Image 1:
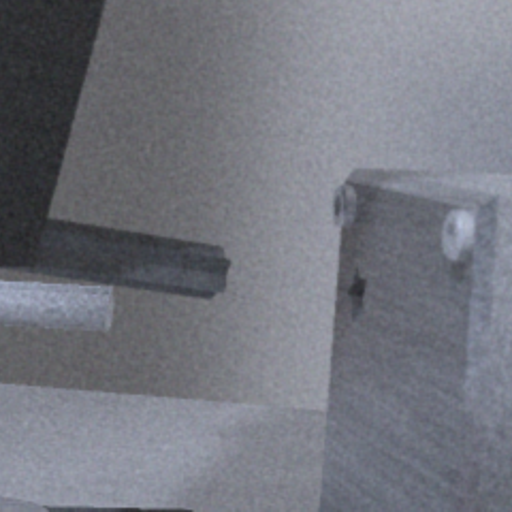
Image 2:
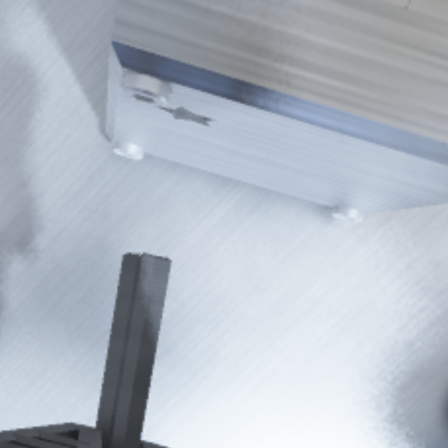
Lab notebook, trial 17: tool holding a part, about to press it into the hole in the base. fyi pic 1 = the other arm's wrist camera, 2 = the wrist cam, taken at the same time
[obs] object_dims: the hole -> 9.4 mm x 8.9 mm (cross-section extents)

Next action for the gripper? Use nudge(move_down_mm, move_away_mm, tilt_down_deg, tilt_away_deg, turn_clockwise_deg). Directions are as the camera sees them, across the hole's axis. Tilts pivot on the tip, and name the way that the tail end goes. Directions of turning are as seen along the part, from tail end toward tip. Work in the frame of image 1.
nudge(2.7, 0.0, 7, 6, 1)
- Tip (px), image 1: (222, 274)
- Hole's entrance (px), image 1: (357, 295)
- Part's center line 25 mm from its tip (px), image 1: (46, 246)
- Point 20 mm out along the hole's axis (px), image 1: (221, 294)
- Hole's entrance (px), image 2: (187, 115)
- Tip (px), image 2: (149, 256)
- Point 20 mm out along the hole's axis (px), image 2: (150, 256)
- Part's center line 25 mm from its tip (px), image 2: (121, 422)
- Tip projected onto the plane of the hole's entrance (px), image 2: (188, 111)
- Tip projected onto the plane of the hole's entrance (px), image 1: (358, 276)
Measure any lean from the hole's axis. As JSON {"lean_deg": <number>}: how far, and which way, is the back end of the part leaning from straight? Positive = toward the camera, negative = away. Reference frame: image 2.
{"lean_deg": 8}
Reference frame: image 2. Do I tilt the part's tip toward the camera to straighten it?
Yes.
